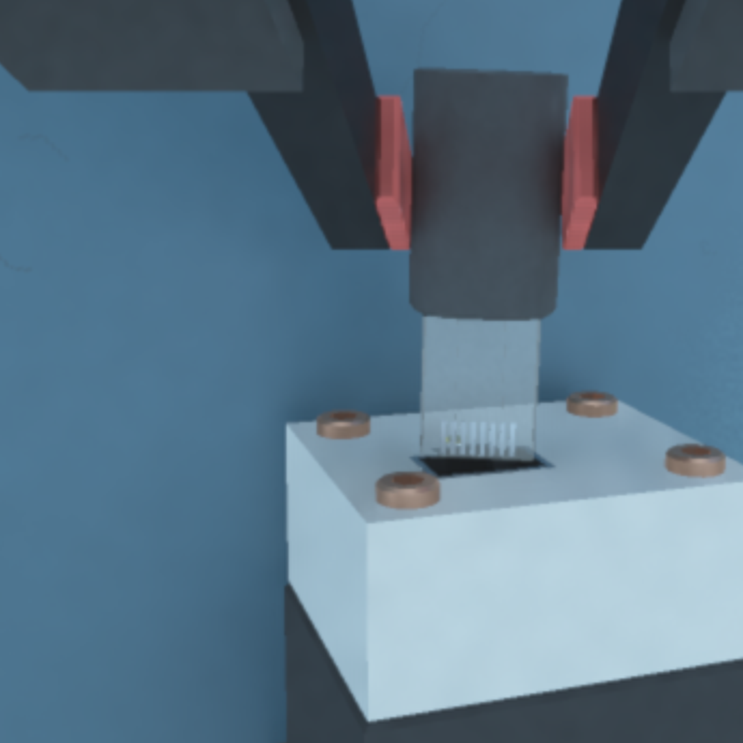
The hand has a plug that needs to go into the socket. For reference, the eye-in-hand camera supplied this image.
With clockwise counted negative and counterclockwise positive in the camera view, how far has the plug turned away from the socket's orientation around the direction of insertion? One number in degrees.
-21°

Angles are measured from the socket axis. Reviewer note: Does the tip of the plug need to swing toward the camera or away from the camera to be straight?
The tip needs to swing 3° toward the camera.

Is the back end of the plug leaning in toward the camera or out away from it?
toward

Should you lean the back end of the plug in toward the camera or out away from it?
away
